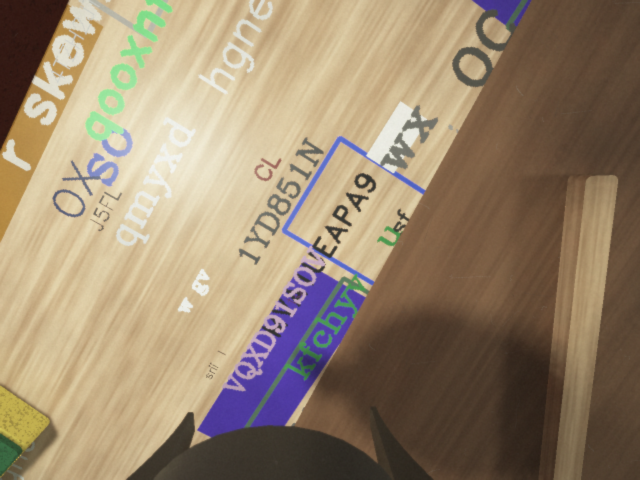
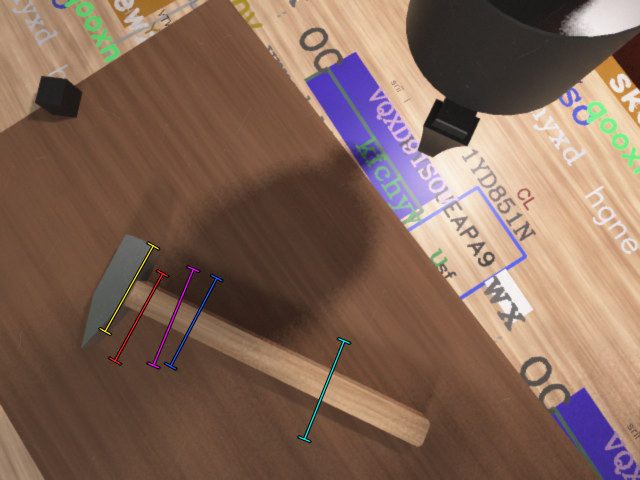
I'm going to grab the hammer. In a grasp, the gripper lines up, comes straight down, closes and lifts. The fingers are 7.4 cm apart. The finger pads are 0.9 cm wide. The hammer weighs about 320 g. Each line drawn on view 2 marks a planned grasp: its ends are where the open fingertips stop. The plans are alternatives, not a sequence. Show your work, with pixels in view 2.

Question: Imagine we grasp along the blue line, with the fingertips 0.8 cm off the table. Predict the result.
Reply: Open fingertips: [170, 366] and [216, 278]
Way in: clear.
The fingers overlap it by 0.9 cm from their tips.
Width at the pads: 1.9 cm
Once gripped, the pads press on it head-on.
Weight: about 320 g
Center of mass: [147, 294], 4.1 cm horizontally from the middle of where it's gripped
The pads can hold that.
Answer: It's held firmly, and lifts cleanly.

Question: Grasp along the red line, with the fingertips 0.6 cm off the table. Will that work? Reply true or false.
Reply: Open fingertips: [114, 360] and [162, 273]
Way in: clear.
The fingers overlap it by 1.1 cm from their tips.
Width at the pads: 1.9 cm
Once gripped, the pads press on it head-on.
Weight: about 320 g
Center of mass: [147, 294], 0.3 cm horizontally from the middle of where it's gripped
The pads can hold that.
Answer: true
